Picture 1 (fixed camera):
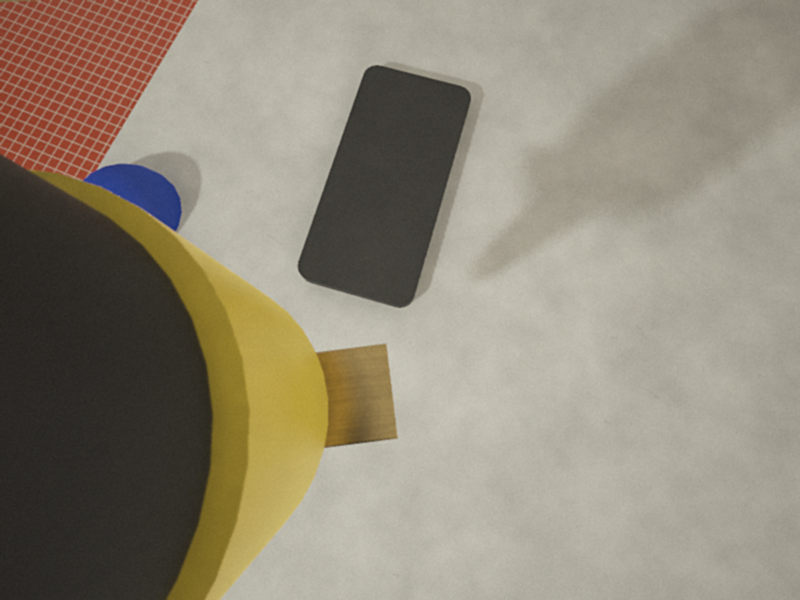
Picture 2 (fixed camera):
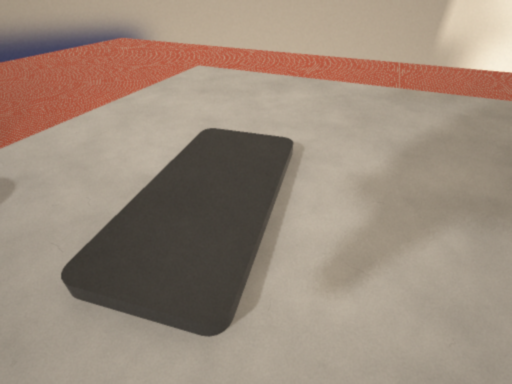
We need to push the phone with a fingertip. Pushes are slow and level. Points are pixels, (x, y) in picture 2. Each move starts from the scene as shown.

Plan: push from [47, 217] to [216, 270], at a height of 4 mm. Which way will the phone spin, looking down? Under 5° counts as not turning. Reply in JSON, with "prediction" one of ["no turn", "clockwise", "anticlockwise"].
{"prediction": "anticlockwise"}

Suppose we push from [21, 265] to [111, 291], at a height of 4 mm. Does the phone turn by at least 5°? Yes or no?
Yes

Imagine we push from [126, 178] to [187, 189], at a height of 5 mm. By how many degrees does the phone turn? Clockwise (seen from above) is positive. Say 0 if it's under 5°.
0

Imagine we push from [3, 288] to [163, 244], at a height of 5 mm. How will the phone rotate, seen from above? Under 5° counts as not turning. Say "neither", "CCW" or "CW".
CCW

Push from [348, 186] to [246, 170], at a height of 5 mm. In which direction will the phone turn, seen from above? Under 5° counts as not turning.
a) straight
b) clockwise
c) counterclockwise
c

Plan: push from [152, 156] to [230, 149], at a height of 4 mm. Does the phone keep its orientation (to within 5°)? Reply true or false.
false

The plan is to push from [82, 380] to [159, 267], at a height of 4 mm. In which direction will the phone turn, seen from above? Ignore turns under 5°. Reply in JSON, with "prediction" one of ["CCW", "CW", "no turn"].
{"prediction": "no turn"}

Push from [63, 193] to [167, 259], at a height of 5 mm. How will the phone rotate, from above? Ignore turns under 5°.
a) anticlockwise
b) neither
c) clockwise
a

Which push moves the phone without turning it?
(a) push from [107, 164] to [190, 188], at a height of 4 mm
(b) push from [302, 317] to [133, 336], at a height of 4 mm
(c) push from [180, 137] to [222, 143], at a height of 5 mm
(a)
